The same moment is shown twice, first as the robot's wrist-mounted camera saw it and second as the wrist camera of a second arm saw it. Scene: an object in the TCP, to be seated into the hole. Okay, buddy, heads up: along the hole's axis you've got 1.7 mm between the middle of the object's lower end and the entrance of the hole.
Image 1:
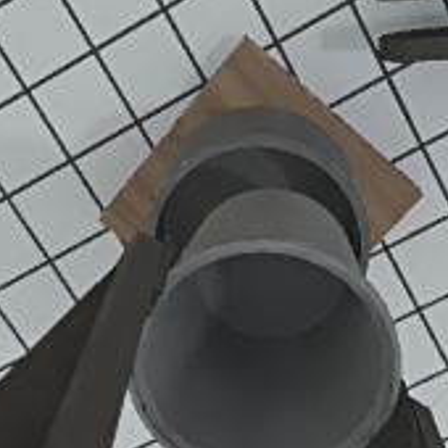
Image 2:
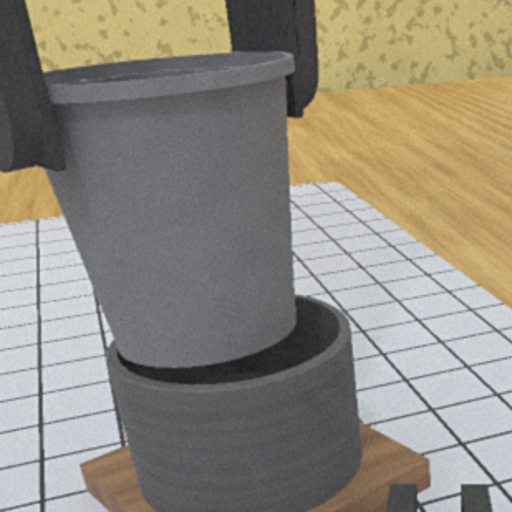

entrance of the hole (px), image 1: x=257, y=249
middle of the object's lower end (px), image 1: x=270, y=267
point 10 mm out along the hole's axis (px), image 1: x=256, y=267
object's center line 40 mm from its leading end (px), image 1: x=262, y=367
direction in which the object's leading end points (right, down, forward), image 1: [0.04, -0.46, 0.89]
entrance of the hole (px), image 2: x=230, y=334
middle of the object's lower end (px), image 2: x=208, y=330
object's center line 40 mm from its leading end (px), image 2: x=153, y=76
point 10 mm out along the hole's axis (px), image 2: x=221, y=279
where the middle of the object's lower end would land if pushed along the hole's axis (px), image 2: x=210, y=340
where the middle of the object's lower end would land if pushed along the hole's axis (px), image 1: x=270, y=264
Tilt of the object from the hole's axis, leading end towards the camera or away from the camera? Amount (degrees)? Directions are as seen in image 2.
towards, 2°
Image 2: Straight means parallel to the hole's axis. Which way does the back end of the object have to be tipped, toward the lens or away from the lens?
Toward the lens
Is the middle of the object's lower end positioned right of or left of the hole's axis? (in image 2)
left
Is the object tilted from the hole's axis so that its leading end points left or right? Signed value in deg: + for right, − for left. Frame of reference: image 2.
+1
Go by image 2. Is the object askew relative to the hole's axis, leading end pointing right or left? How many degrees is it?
right, 1°
